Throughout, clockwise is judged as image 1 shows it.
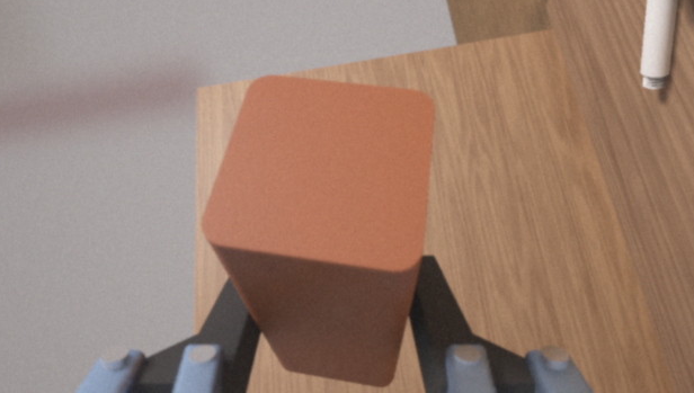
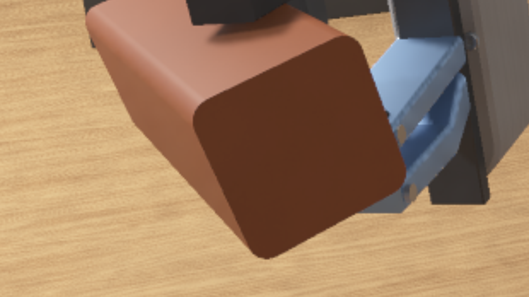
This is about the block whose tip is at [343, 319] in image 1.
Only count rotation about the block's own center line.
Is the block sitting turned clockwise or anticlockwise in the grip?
clockwise

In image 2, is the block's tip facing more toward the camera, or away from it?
toward
